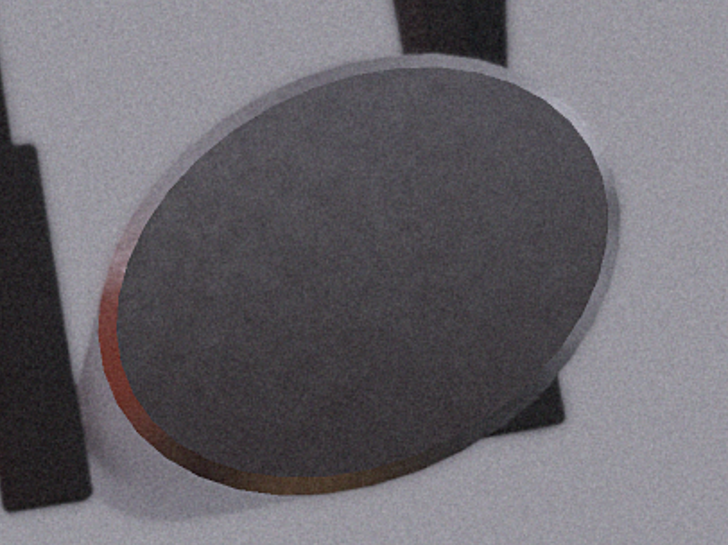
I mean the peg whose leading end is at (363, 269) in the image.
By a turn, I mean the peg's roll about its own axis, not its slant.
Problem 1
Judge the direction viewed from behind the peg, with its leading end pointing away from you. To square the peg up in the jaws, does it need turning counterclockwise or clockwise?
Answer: counterclockwise
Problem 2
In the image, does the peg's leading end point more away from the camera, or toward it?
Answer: toward
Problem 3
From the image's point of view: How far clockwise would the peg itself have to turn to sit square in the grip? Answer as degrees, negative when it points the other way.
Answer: +19.4
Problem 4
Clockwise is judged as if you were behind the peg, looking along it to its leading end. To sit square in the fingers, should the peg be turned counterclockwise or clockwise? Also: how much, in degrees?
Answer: counterclockwise, 19.4 degrees
